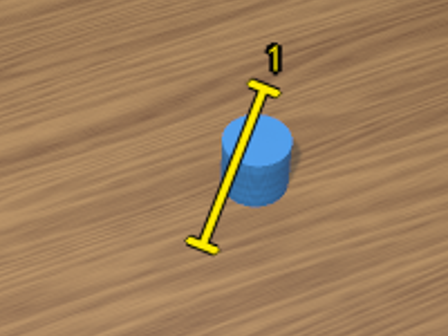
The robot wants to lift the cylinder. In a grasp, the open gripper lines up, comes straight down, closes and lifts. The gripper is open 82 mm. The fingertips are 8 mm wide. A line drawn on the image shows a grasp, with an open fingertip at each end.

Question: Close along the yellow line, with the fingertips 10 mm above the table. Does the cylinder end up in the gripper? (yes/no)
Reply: yes
